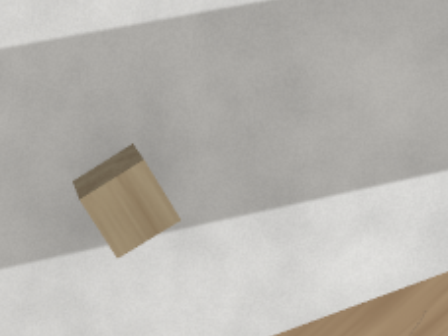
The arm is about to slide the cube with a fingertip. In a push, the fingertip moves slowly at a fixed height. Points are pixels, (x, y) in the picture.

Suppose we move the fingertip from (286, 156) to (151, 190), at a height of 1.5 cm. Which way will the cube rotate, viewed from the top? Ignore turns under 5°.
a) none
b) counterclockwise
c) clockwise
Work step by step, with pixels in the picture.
In the picture, it goes mostly left.
The center of mass is at (125, 200).
The push's line passes through the center of mass.
Pushing left, through the center of mass, slides it with almost no turn.
Answer: a
